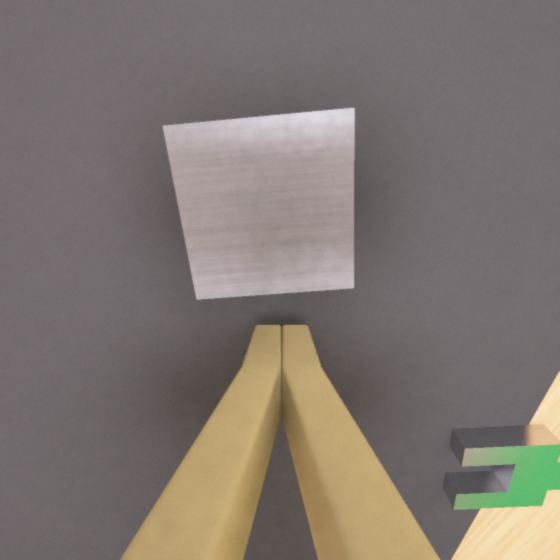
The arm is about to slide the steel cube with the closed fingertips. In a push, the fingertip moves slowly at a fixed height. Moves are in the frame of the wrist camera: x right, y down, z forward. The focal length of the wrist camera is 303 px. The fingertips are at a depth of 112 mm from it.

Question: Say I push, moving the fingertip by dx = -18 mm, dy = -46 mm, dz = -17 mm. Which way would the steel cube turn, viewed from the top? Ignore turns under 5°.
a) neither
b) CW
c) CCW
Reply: b

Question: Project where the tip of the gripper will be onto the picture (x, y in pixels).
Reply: (225, 216)

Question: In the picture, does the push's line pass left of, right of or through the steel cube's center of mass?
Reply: Left of it
